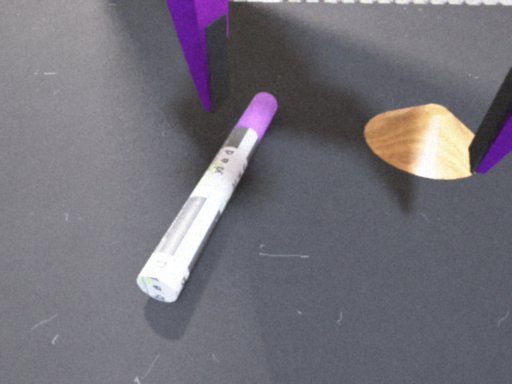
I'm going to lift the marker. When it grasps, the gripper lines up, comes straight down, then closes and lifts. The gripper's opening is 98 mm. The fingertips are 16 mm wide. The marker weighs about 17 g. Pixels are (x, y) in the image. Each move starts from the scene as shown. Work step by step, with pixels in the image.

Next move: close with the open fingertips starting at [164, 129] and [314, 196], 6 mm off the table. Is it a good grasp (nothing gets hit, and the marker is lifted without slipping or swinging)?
Way in: clear.
The fingers overlap it by 10 mm from their tips.
Width at the pads: 20 mm
Once gripped, the pads press on it head-on.
Weight: about 17 g
Center of mass: [225, 171], 12 mm horizontally from the middle of where it's gripped
The pads can hold that.
Answer: Yes

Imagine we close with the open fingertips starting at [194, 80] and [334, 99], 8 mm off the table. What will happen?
Way in: clear.
Between the pads: nothing. They close 10 mm to the side of it.
Answer: The fingers miss it, and close on air.

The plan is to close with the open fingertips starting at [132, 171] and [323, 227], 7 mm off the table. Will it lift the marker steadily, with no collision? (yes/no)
Way in: clear.
The fingers overlap it by 9 mm from their tips.
Width at the pads: 16 mm
Once gripped, the pads press on it head-on.
Weight: about 17 g
Center of mass: [225, 171], 18 mm horizontally from the middle of where it's gripped
The pads can hold that.
Answer: yes

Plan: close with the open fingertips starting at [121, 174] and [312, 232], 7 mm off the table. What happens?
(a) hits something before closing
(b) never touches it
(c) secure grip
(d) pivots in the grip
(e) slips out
Way in: clear.
The fingers overlap it by 9 mm from their tips.
Width at the pads: 16 mm
Once gripped, the pads press on it head-on.
Weight: about 17 g
Center of mass: [225, 171], 22 mm horizontally from the middle of where it's gripped
The pads can hold that.
Answer: c

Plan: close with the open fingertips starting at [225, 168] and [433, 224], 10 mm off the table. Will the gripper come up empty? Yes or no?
Way in: a finger hits the marker at [226, 156].
Answer: Yes

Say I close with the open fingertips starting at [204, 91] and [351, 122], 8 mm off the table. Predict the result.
Way in: clear.
The fingers overlap it by 8 mm from their tips.
Width at the pads: 15 mm
Once gripped, the pads press on it about 5° from head-on.
Weight: about 17 g
Center of mass: [225, 171], 67 mm horizontally from the middle of where it's gripped
The pads can hold that.
Answer: It's held firmly, and lifts cleanly.

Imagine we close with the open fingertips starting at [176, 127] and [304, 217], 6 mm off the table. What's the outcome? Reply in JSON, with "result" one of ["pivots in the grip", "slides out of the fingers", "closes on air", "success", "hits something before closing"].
Way in: clear.
The fingers overlap it by 10 mm from their tips.
Width at the pads: 25 mm
Once gripped, the pads press on it head-on.
Weight: about 17 g
Center of mass: [225, 171], 7 mm horizontally from the middle of where it's gripped
The pads can hold that.
Answer: {"result": "success"}

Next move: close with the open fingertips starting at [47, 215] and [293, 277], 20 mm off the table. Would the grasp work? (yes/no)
Way in: clear.
Between the pads: nothing. They close 4 mm short of it.
Answer: no
